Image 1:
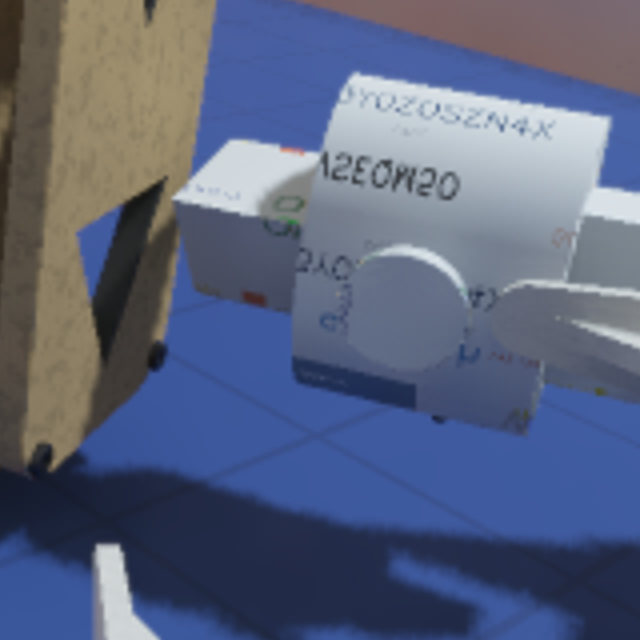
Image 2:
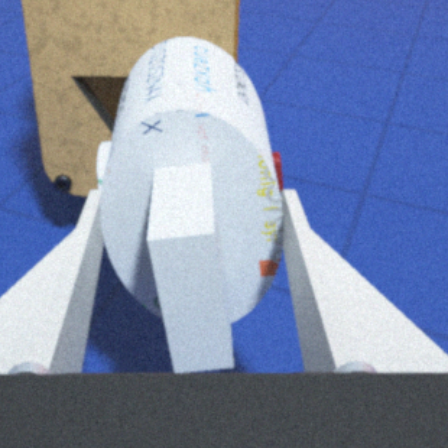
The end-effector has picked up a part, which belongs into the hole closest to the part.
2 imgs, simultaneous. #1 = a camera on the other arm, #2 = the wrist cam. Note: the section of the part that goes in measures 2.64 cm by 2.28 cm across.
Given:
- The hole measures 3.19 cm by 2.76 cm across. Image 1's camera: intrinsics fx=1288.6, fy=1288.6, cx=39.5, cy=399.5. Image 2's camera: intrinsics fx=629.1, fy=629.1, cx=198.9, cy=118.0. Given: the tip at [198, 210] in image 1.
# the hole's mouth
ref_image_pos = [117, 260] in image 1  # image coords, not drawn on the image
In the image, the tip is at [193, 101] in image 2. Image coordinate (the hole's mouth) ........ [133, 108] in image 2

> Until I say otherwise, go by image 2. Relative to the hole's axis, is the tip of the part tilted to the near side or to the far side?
far side
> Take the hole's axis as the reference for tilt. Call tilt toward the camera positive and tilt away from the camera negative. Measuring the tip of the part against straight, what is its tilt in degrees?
-2°
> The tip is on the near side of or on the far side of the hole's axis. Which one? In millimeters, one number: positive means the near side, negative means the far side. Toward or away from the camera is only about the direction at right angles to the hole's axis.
7.5
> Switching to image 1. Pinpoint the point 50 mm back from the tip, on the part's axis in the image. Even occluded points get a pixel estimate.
[514, 275]
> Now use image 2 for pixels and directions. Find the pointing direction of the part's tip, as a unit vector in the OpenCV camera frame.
[-0.01, -0.44, 0.90]
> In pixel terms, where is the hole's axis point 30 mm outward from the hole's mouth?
[120, 165]
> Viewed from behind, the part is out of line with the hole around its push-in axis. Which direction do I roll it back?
Clockwise
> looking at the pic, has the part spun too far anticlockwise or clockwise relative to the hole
anticlockwise
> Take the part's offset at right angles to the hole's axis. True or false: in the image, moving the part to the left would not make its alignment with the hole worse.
True
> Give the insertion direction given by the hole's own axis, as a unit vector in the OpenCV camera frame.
[0.01, -0.47, 0.88]
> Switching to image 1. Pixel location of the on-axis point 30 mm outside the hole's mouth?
[301, 311]
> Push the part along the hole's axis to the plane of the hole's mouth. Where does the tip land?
[164, 201]
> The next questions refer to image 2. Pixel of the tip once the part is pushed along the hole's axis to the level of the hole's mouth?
[193, 92]
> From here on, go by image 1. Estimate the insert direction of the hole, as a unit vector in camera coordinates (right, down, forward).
[-0.88, -0.29, 0.38]
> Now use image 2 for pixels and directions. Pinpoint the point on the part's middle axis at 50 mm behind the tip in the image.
[193, 207]
